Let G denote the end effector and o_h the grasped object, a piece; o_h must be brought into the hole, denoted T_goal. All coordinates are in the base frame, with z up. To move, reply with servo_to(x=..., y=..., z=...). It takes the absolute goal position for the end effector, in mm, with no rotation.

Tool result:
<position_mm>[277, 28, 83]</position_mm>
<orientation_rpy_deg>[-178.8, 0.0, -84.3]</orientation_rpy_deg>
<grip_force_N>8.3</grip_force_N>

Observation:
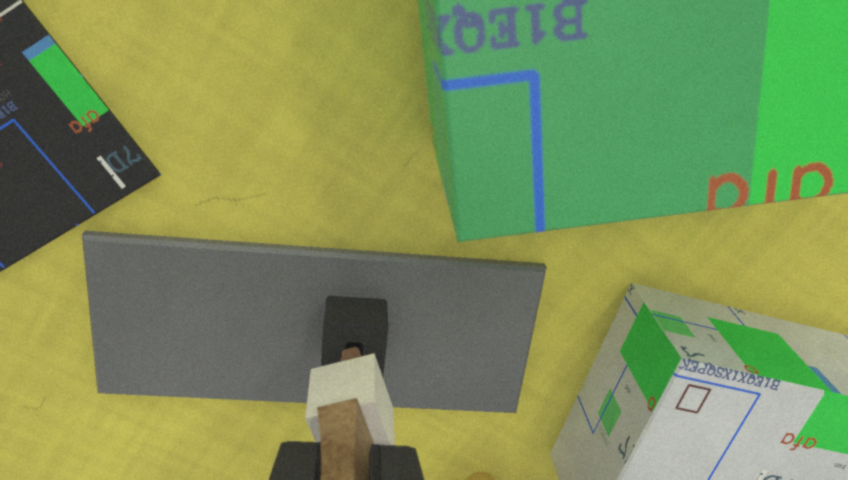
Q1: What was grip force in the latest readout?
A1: 8.3 N
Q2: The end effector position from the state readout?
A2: [277, 28, 83]
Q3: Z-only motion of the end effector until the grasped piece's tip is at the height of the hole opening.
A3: servo_to(x=277, y=28, z=81)
